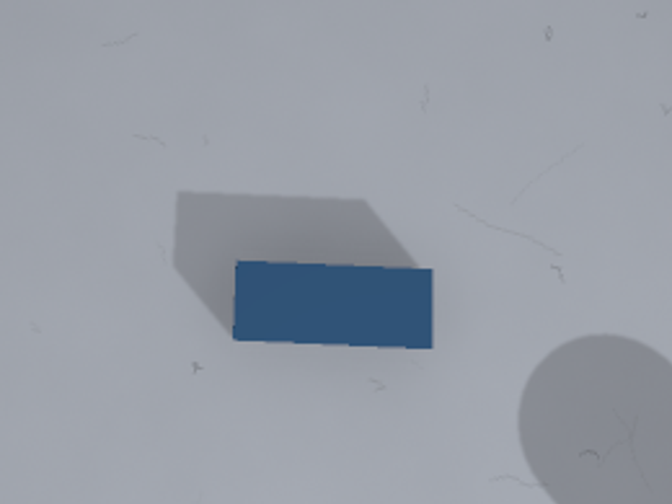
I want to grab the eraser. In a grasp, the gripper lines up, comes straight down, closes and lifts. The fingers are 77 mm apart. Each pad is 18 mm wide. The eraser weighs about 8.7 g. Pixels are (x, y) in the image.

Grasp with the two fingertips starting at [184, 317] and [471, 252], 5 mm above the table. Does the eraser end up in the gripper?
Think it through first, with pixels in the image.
Way in: clear.
The fingers overlap it by 6 mm from their tips.
Width at the pads: 52 mm
Once gripped, the pads press on it head-on.
Weight: about 8.7 g
Center of mass: [330, 304], 5 mm horizontally from the middle of where it's gripped
The pads can hold that.
Answer: Yes
